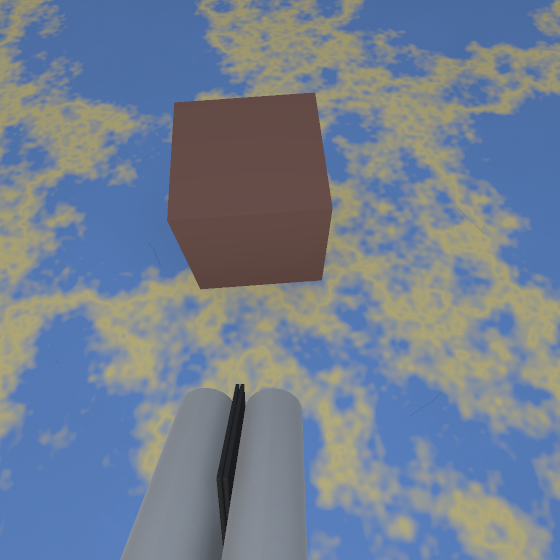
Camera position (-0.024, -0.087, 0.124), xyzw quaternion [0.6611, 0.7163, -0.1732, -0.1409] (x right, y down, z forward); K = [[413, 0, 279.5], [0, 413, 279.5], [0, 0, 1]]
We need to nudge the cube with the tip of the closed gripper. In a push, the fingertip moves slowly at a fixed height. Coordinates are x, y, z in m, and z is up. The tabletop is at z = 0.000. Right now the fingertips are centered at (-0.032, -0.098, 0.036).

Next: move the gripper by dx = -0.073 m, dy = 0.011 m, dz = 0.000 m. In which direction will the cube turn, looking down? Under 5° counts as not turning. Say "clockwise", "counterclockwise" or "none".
counterclockwise

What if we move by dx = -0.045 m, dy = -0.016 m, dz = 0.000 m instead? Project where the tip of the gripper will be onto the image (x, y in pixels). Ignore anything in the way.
(203, 237)

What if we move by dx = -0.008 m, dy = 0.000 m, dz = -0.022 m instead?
(255, 409)
